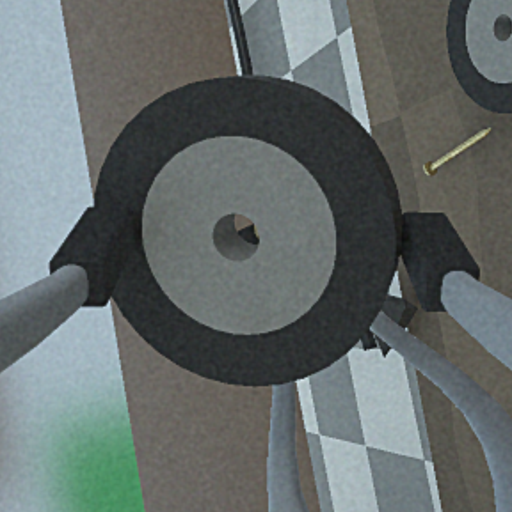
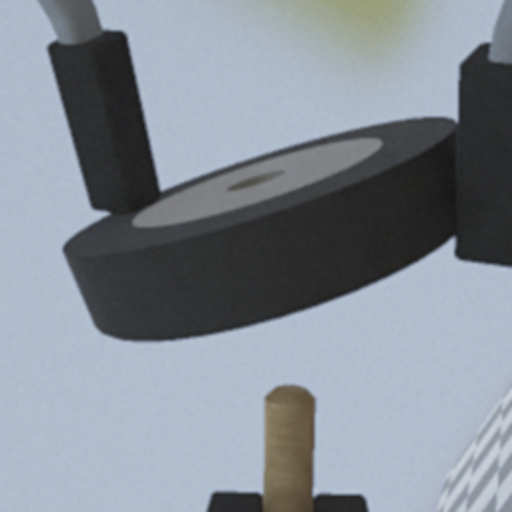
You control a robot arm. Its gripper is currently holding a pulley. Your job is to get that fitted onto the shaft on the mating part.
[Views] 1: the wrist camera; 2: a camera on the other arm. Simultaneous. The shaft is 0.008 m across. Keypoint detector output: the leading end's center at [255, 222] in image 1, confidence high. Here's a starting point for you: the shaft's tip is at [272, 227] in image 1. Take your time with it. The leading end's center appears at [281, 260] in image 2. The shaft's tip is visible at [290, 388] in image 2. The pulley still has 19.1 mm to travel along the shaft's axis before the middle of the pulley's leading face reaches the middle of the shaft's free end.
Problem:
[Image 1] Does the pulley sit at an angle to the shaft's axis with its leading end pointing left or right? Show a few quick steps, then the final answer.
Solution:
Leading end at [255, 222]
10 mm back along its center line: [239, 235]
If it were straight, that would be at [251, 221]
The difference has a component of 12.2 px left
At about 5.47 px/mm, that's 12.2 / 5.47 = 2.2 mm
Its rear end leans asin(2.2 / 10) = 13° that way, so its leading end points right
Final answer: right

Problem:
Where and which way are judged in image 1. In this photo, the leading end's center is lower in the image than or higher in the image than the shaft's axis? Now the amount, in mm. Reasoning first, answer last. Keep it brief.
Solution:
Leading end at [255, 222], shaft at [272, 227]
Gap along the axis ≈ 19.1 mm
Pushed straight on, it lands at [262, 224]
Its miss has a component of 2.4 px up in the image
Scale that way ≈ 4.5 px/mm
Offset = 2.4 / 4.5 = 0.5 mm
Final answer: 0.5 mm higher

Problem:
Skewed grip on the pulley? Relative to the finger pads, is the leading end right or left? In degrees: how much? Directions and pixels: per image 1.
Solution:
16° right

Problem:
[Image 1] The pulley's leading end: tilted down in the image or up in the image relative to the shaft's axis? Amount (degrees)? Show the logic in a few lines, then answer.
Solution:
Leading end at [255, 222]
10 mm back along its center line: [239, 235]
If it were straight, that would be at [251, 221]
The difference has a component of 13.7 px down in the image
At about 5.47 px/mm, that's 13.7 / 5.47 = 2.5 mm
Its rear end leans asin(2.5 / 10) = 14° that way, so its leading end points up in the image
Final answer: 14° up

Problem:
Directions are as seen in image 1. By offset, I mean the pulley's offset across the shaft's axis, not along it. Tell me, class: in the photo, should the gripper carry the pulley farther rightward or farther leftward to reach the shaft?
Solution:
It should carry it farther rightward.

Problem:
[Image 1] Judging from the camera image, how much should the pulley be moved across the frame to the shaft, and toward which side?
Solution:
2.1 mm toward the right

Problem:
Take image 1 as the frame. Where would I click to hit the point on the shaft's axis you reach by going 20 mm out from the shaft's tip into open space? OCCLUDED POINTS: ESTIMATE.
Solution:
[266, 225]

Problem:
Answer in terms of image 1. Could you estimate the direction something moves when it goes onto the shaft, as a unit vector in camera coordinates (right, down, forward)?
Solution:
[0.03, 0.07, 1.00]

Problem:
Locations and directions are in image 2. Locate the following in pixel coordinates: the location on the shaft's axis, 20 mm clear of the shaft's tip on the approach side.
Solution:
[292, 256]

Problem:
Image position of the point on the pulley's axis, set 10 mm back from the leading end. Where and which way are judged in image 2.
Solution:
[260, 194]

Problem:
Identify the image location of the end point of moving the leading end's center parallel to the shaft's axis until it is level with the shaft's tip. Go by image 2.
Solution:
[279, 386]
